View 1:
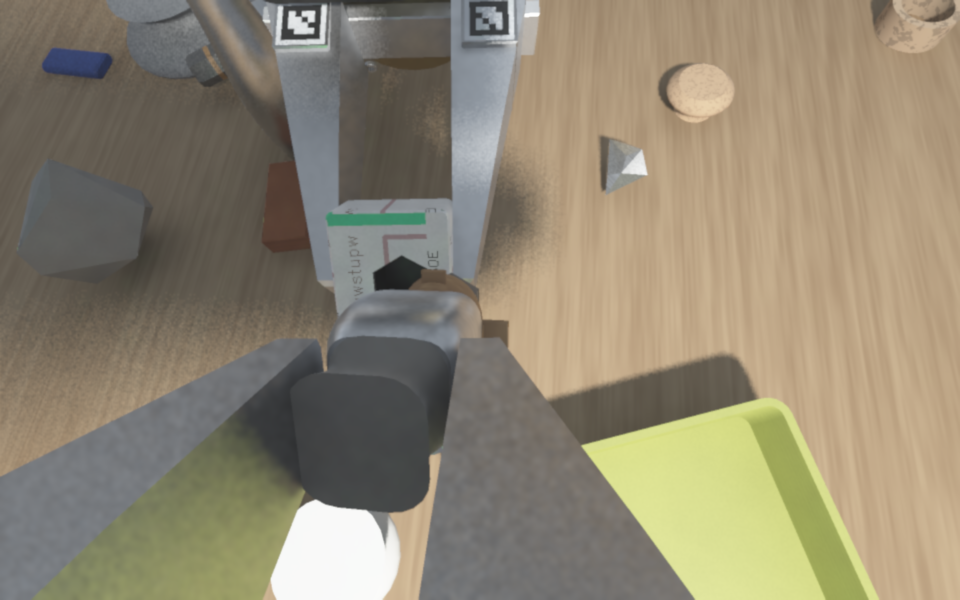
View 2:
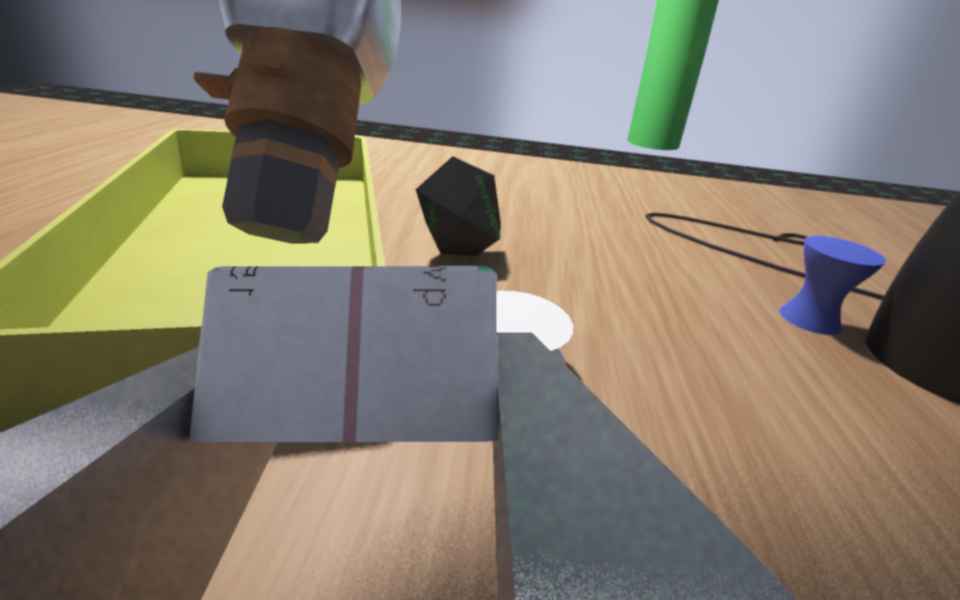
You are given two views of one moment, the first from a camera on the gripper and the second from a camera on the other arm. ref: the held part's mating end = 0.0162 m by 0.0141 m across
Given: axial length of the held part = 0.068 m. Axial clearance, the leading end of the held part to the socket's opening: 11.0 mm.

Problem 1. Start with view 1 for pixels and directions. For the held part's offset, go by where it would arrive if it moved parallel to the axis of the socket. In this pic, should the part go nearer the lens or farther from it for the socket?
Farther

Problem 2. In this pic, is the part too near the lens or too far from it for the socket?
Too near

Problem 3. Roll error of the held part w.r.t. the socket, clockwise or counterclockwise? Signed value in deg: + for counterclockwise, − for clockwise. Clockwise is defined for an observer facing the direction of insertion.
-0.6

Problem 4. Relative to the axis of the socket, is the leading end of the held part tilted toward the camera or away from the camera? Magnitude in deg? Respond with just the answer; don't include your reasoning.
Away, 0.9°

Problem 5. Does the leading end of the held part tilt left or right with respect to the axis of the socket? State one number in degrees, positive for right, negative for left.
8.2

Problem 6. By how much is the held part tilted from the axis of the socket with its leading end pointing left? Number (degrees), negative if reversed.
-8.2
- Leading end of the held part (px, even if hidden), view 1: (453, 300)
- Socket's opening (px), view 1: (404, 288)
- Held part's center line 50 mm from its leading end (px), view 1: (398, 384)
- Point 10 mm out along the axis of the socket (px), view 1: (398, 300)
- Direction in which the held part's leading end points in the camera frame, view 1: [0.14, -0.29, 0.95]
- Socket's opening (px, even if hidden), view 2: (364, 300)
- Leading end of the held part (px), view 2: (274, 233)
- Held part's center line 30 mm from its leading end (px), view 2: (306, 61)
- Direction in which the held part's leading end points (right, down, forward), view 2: [-0.13, 0.98, -0.12]
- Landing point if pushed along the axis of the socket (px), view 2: (269, 300)
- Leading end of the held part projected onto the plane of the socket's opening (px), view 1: (456, 286)

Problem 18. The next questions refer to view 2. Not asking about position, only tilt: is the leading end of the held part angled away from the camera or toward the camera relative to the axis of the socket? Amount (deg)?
Away, 5.8°

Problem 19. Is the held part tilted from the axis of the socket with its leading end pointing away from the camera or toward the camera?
Away
